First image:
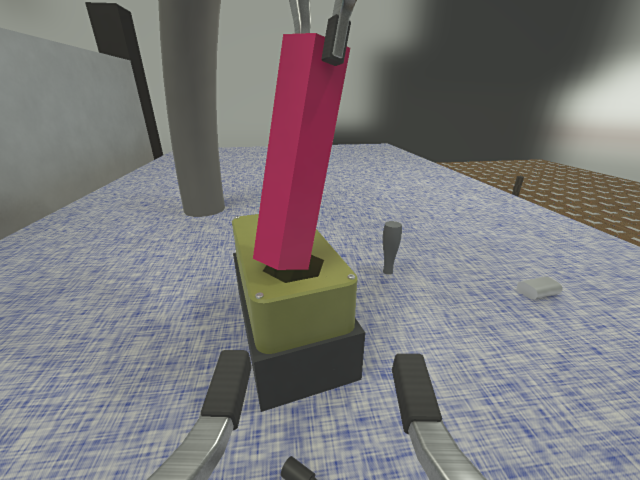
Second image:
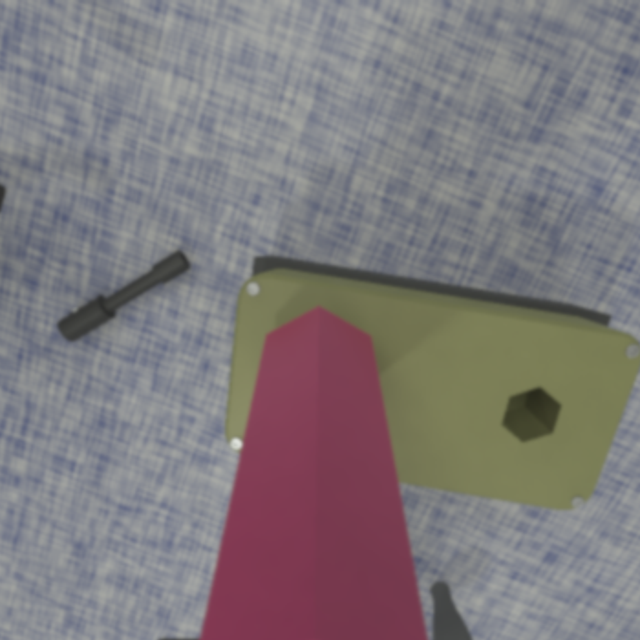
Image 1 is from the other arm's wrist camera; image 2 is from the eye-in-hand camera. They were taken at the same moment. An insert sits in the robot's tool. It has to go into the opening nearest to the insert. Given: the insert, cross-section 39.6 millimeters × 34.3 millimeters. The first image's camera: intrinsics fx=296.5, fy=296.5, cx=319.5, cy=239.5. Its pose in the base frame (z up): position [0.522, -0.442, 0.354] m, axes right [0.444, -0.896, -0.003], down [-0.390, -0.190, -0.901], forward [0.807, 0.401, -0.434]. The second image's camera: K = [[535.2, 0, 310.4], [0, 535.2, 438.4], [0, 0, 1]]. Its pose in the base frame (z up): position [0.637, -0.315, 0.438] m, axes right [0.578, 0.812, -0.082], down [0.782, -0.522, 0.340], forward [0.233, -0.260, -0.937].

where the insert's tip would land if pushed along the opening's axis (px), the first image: [283, 267]
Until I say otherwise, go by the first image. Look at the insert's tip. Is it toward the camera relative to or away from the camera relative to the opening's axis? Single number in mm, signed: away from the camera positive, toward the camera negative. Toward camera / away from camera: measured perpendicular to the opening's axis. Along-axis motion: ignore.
-2.3
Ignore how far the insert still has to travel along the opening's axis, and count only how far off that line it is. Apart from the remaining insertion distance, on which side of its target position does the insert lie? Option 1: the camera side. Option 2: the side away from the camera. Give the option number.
1
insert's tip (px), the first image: [283, 258]
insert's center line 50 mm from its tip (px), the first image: [295, 180]
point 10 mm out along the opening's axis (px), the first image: [293, 251]
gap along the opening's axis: 6.8 mm
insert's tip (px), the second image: [318, 362]
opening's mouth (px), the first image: [294, 265]
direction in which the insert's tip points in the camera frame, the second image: [0.02, -0.56, 0.83]
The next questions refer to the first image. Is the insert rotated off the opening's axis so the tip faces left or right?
left
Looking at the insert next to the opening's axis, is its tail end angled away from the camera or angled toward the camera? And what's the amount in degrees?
away, 9 deg
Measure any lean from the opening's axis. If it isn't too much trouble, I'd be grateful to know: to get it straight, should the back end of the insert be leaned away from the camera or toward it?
Toward
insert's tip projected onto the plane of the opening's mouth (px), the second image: [319, 358]
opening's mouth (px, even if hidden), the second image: [318, 379]
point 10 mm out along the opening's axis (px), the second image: [316, 386]
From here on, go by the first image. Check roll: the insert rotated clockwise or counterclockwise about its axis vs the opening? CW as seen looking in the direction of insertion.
counterclockwise
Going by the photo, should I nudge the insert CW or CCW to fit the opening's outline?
Nudge it 8° CW.
